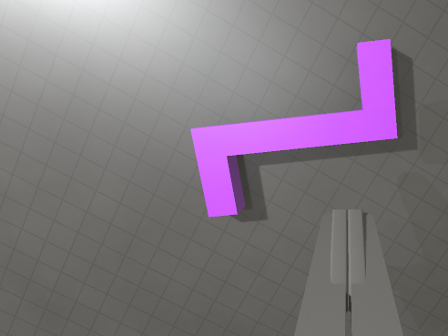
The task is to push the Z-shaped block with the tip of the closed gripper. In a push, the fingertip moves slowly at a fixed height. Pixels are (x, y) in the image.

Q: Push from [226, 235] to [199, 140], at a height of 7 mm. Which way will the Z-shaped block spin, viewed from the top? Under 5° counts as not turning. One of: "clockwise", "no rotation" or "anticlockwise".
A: clockwise
